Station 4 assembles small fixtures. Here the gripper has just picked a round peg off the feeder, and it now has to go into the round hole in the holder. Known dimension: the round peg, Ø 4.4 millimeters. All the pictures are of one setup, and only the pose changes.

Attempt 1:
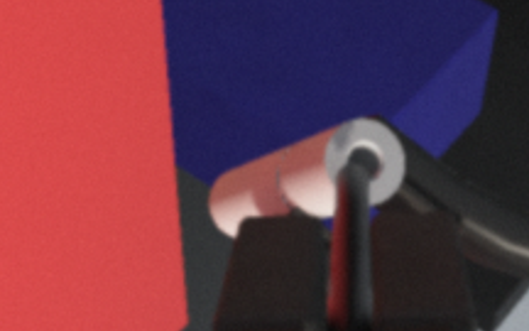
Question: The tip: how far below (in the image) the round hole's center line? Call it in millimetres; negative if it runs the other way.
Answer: +1.7
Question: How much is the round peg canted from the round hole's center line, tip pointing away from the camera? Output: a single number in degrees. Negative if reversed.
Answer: +29
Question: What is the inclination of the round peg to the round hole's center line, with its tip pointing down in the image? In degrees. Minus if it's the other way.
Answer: -15
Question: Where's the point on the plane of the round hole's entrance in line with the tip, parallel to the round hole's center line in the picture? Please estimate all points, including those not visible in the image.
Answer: [345, 182]
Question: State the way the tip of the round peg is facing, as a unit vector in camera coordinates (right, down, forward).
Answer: [0.00, -0.30, 0.95]

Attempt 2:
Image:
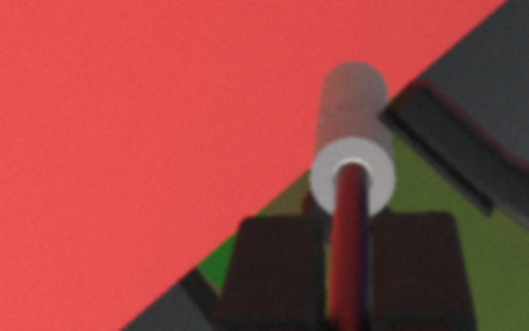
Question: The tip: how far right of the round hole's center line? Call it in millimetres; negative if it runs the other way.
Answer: 0.0
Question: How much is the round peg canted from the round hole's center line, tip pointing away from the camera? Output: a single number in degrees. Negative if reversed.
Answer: 0
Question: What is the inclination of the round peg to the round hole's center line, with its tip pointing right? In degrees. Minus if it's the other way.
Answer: 0
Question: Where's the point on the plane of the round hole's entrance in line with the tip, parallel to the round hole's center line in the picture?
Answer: [352, 166]
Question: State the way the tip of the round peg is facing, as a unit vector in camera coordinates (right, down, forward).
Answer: [0.00, -0.30, 0.95]

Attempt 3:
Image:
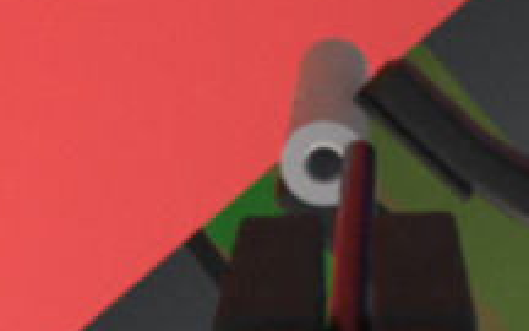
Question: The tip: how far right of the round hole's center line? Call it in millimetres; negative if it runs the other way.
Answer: +4.5
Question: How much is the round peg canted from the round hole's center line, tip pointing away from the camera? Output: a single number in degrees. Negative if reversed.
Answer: -2
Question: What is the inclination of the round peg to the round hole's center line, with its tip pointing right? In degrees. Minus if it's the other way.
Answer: 0
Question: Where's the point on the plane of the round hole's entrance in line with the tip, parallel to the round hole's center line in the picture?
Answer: [359, 152]
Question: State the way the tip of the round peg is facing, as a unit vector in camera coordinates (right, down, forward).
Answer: [0.02, -0.37, 0.93]

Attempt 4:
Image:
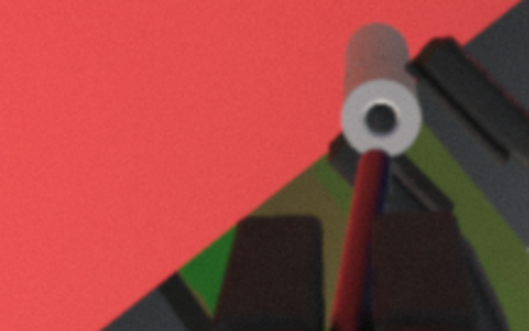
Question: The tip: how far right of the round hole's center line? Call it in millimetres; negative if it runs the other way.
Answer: -0.9
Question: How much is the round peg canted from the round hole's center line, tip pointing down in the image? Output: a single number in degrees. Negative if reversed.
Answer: -3
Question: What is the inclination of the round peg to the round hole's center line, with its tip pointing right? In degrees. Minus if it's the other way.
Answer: +3
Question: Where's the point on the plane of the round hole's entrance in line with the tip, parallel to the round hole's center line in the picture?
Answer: [374, 125]
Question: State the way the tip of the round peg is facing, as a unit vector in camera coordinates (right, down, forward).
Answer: [0.06, -0.34, 0.94]

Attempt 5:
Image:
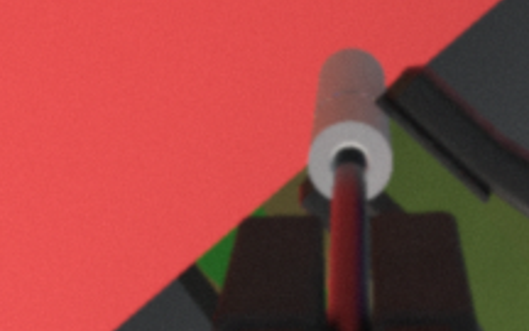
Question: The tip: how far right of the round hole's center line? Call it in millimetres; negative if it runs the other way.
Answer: 0.0
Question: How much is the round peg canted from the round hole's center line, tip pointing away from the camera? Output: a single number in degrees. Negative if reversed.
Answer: 0
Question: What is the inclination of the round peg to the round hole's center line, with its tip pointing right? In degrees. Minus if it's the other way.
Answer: 0
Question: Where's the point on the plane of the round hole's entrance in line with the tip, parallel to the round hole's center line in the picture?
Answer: [350, 163]
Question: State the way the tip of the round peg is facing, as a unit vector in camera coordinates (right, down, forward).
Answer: [0.00, -0.30, 0.95]

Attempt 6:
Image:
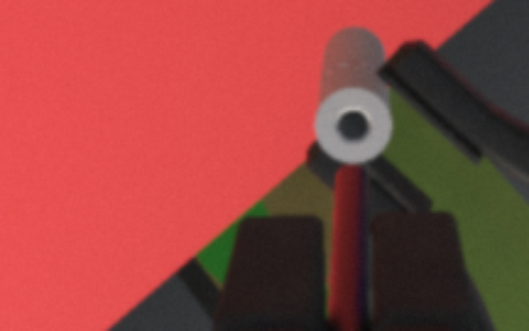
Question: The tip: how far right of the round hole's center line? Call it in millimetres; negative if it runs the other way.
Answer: 0.0
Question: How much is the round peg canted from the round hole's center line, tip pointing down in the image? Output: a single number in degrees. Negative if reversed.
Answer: 0
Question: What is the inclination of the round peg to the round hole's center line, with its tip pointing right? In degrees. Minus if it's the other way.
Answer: 0
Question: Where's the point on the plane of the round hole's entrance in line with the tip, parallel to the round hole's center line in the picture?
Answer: [353, 125]
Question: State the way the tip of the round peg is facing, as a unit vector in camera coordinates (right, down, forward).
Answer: [0.00, -0.30, 0.95]

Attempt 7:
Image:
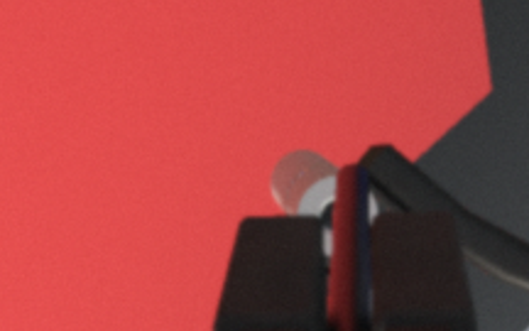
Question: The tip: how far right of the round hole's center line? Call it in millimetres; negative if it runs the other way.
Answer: -0.1
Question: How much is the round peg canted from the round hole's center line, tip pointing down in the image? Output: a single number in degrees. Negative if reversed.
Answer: -10
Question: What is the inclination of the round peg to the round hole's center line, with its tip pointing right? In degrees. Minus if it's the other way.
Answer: +7
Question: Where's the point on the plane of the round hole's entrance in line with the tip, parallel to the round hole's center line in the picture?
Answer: [337, 168]
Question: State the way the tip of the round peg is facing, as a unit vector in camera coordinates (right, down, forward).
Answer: [0.00, -0.30, 0.95]

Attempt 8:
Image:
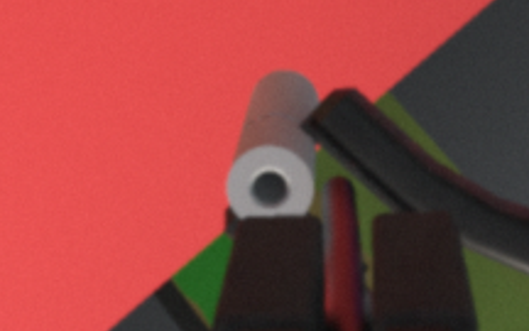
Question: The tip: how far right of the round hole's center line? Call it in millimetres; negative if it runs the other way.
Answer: +9.0
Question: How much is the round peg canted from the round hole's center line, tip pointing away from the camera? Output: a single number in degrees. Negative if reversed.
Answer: +1
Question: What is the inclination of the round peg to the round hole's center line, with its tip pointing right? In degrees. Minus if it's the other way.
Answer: -1
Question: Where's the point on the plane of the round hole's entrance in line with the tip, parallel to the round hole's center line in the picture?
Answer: [338, 189]
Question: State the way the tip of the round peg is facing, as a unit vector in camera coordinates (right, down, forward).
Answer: [-0.03, -0.27, 0.96]
